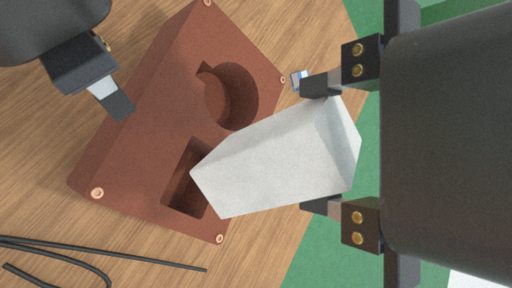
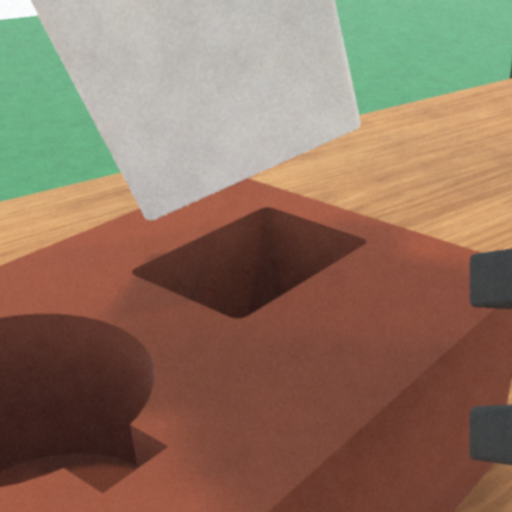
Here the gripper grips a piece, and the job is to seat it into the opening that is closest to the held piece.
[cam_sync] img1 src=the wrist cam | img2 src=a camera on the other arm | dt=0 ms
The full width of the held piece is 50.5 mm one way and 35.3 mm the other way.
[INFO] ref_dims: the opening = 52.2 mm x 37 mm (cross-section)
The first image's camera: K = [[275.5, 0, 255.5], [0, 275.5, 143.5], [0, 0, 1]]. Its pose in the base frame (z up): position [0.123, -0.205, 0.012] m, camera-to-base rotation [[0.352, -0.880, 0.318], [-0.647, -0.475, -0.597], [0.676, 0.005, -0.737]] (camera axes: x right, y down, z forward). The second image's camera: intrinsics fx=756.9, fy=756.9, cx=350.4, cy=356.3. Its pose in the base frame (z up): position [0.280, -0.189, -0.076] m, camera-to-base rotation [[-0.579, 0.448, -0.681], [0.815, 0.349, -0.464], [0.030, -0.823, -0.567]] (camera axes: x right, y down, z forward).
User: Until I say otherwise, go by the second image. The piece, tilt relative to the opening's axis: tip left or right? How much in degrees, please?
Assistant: right, 15°
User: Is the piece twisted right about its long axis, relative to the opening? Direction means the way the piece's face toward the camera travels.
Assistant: no
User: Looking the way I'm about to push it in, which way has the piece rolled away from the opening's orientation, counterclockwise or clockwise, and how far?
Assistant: Clockwise, 31°.
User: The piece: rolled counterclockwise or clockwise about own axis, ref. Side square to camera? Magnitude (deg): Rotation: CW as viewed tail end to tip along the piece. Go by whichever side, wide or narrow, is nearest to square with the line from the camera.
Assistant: counterclockwise, 7°
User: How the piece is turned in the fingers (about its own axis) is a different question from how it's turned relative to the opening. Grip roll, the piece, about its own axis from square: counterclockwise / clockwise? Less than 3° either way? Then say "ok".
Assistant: counterclockwise
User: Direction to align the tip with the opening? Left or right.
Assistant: right
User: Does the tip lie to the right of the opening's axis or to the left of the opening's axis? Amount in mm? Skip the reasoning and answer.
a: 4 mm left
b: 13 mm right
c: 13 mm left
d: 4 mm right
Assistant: a
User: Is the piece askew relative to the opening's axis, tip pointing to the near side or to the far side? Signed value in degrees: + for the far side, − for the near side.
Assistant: 15
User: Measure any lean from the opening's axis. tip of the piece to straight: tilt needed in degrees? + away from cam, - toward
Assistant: -15°
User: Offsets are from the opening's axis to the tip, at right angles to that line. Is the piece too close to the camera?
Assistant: Yes.
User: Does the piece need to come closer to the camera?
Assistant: No.
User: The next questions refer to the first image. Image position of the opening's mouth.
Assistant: [196, 178]
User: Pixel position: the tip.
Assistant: [226, 173]
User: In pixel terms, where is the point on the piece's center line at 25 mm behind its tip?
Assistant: [256, 162]
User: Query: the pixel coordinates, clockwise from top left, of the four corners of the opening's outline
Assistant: [192, 134], [228, 157], [201, 220], [158, 203]
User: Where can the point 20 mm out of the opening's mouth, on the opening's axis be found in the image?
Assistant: [211, 181]
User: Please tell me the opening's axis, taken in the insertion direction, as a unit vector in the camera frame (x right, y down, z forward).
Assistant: [-0.68, 0.00, 0.74]
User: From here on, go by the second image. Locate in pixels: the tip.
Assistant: [231, 134]
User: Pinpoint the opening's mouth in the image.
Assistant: [254, 255]
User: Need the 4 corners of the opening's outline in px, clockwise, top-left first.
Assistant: [127, 272], [266, 205], [370, 240], [239, 321]
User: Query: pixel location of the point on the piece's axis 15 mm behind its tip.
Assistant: [209, 75]
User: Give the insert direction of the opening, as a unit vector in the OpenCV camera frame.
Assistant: [-0.03, 0.82, 0.57]
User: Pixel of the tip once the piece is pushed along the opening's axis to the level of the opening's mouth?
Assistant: [239, 265]
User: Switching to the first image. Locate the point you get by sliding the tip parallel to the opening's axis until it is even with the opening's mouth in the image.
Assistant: [199, 169]
